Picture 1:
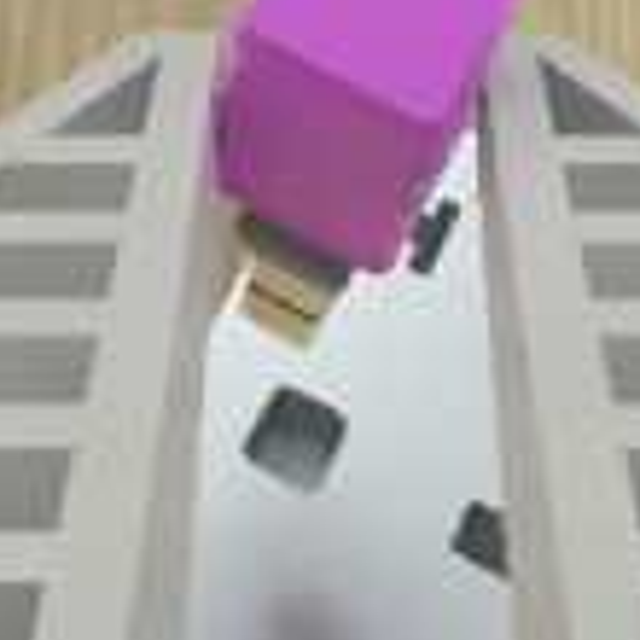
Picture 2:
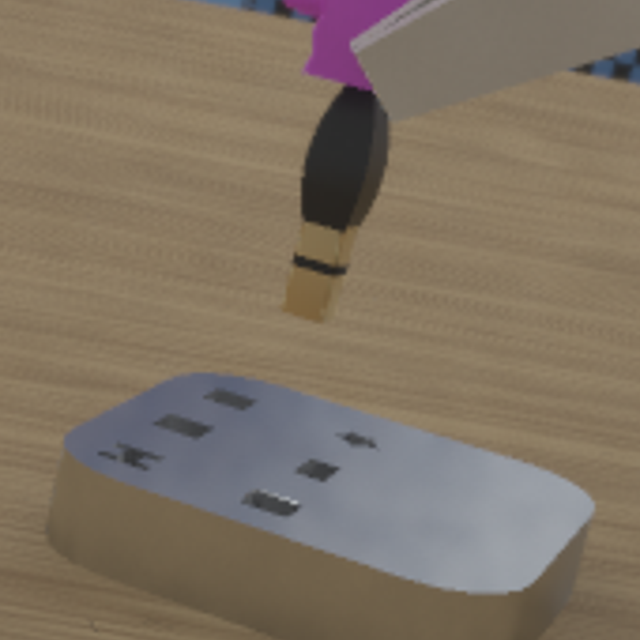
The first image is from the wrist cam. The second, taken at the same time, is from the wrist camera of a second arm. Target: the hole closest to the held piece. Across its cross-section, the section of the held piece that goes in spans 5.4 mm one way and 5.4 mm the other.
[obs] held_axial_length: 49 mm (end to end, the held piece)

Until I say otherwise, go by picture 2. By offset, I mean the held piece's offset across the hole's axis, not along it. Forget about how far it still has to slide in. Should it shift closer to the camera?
No
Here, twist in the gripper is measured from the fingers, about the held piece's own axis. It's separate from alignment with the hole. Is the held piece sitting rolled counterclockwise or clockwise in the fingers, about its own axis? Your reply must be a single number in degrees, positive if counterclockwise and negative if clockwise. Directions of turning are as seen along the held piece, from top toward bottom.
-27.4
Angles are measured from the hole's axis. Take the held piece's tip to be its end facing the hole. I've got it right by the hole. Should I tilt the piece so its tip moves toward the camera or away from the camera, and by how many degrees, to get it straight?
Tip away from the camera, 5.4°
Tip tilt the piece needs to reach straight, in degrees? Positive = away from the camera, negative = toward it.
+5.4°
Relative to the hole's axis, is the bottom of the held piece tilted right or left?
Left
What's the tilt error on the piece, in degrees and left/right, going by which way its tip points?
1.6° left
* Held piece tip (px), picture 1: [289, 299]
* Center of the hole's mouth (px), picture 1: [295, 437]
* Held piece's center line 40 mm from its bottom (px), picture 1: [366, 54]
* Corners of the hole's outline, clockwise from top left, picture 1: [278, 381], [352, 419], [313, 494], [238, 455]
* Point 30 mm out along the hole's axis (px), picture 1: [305, 277]
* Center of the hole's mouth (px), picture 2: [271, 503]
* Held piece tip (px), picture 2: [307, 315]
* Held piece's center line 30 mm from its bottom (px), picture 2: [371, 63]
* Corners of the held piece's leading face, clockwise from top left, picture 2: [278, 310], [292, 307], [335, 320], [321, 324]
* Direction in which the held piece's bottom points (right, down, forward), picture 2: [-0.23, 0.96, 0.18]
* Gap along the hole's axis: 23.8 mm
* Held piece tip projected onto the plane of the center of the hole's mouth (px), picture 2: [264, 504]
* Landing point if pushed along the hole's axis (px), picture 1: [283, 424]
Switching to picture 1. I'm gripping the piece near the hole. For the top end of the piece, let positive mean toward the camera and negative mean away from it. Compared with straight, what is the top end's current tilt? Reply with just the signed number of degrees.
2.4
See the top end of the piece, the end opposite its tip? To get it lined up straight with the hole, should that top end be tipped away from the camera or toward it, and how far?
Away from the camera, 2.4 degrees.
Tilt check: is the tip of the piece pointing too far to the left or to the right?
left
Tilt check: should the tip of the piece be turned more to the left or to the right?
right
